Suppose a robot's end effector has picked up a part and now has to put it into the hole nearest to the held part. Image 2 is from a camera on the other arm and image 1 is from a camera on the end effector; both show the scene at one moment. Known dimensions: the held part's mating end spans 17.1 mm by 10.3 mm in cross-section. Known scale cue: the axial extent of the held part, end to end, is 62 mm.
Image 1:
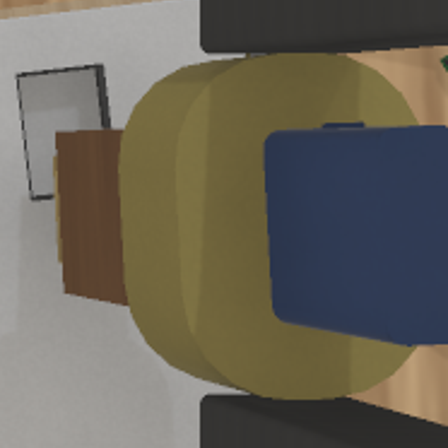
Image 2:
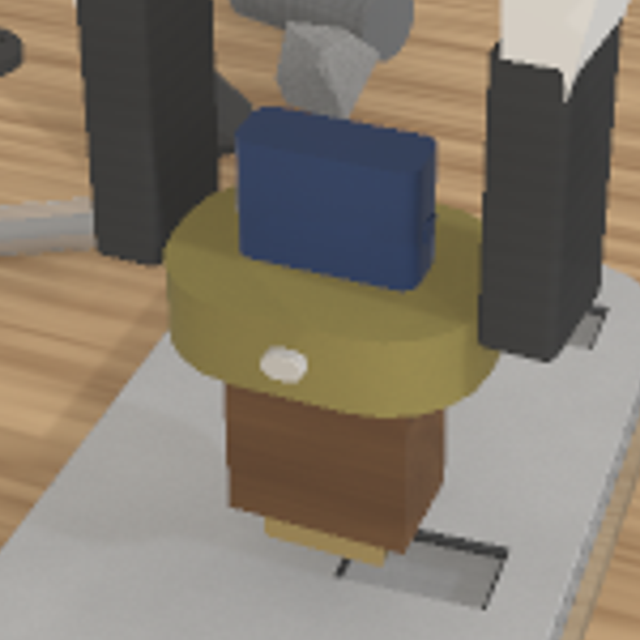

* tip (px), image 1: (85, 207)
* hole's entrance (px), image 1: (67, 132)
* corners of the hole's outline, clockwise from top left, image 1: (20, 77), (99, 68), (114, 188), (34, 196)
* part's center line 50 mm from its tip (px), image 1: (336, 228)
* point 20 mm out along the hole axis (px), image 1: (135, 132)
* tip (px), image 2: (337, 529)
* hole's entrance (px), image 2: (422, 562)
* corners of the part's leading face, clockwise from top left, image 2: (296, 492), (405, 521), (380, 567), (268, 536)
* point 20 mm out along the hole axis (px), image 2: (428, 440)
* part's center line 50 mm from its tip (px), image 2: (335, 221)
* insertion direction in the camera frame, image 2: [0.02, 0.86, 0.51]
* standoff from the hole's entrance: 2.6 mm
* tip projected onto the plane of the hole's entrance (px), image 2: (336, 544)
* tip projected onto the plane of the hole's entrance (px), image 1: (77, 206)
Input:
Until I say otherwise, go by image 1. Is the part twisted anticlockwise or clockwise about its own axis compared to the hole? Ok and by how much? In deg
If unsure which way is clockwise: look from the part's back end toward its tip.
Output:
clockwise, 4°
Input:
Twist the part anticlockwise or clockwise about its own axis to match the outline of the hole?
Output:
anticlockwise
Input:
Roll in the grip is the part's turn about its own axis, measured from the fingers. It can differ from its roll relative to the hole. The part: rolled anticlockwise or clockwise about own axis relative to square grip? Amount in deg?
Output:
anticlockwise, 3°
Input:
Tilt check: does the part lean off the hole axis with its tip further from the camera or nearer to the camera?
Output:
nearer
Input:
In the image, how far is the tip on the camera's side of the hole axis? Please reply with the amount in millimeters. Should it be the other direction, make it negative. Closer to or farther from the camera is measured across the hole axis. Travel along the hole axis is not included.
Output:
-2.2
